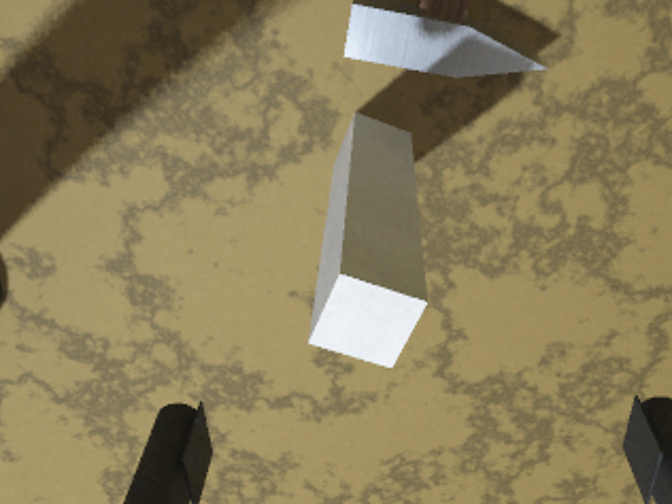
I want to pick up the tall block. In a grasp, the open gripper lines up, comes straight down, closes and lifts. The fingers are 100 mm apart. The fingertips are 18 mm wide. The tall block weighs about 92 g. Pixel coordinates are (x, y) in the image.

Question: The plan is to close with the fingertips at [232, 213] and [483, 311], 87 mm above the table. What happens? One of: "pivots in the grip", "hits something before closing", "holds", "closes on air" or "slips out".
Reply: holds
